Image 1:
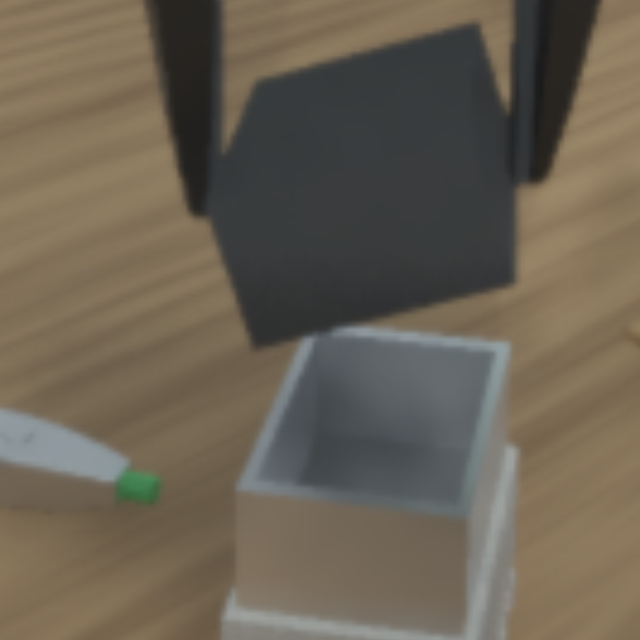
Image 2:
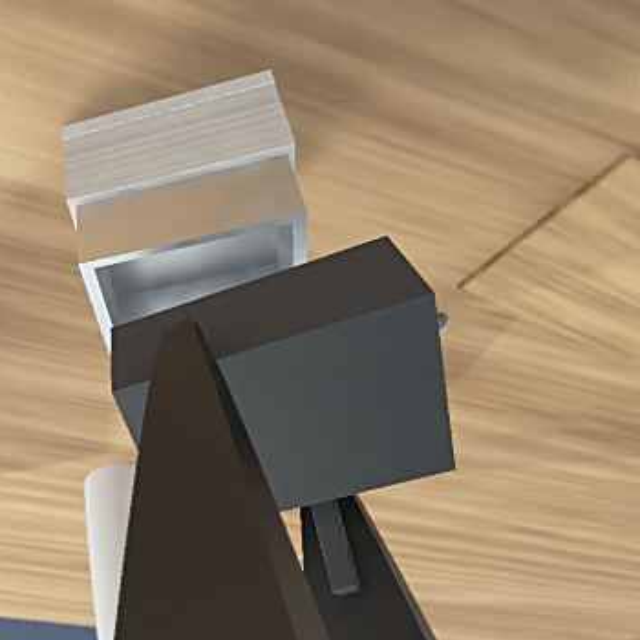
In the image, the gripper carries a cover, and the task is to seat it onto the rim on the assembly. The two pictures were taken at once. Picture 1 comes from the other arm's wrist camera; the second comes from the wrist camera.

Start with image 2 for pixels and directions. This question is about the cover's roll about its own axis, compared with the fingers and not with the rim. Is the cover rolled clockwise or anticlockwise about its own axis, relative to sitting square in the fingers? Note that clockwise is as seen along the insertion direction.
clockwise
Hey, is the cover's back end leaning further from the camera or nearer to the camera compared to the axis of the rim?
nearer
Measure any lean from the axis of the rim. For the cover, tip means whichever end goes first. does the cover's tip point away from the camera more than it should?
yes
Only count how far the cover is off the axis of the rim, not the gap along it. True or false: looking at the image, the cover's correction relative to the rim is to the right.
False
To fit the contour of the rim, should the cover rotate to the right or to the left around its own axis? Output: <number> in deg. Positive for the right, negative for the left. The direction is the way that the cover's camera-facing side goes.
7
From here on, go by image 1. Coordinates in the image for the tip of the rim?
(382, 411)
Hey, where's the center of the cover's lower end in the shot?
(396, 241)
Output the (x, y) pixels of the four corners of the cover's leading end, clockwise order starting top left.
(297, 205), (517, 148), (516, 286), (253, 352)
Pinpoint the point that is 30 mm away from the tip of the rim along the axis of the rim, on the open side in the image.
(386, 210)
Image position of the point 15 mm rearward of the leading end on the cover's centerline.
(364, 142)
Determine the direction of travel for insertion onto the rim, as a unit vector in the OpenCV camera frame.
[-0.02, 0.95, 0.30]
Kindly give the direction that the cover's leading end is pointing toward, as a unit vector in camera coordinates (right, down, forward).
[0.29, 0.93, 0.22]
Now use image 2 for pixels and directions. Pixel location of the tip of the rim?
(198, 294)
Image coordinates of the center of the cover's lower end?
(263, 363)
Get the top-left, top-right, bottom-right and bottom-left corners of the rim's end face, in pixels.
(78, 264), (307, 212), (306, 321), (111, 358)
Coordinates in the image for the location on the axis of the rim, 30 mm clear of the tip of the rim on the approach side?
(219, 413)
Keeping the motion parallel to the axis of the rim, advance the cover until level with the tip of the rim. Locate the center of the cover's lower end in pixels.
(244, 283)
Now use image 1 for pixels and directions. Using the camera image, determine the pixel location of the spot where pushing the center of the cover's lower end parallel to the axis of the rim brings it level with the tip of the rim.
(393, 375)
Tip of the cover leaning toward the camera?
Yes
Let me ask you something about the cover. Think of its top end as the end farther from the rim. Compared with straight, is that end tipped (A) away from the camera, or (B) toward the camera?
A
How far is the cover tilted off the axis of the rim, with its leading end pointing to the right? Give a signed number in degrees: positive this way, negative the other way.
18
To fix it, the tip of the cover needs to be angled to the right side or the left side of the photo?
It needs to be angled to the left side.
